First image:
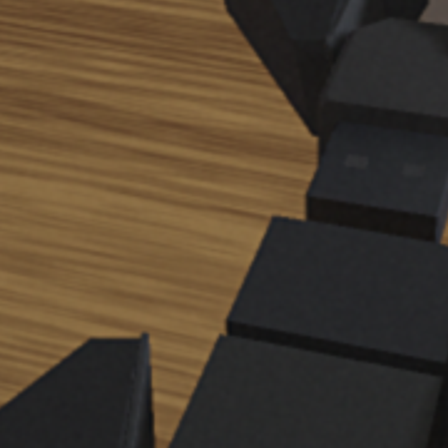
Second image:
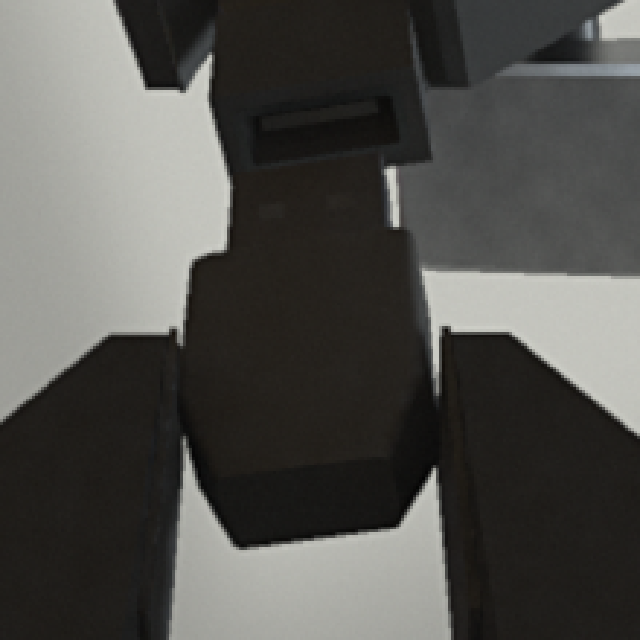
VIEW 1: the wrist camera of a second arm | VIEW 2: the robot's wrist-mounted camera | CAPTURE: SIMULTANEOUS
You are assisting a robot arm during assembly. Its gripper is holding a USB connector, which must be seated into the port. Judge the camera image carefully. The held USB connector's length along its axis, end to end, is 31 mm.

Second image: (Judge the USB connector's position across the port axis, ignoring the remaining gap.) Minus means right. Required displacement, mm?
-0.9 mm

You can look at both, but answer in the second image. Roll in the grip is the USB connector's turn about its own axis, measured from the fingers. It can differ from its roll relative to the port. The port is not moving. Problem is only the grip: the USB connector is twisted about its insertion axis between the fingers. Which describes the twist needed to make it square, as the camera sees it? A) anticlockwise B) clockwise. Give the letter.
B

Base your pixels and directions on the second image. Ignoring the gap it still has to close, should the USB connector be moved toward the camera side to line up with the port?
Yes

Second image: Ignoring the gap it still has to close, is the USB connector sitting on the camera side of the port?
No
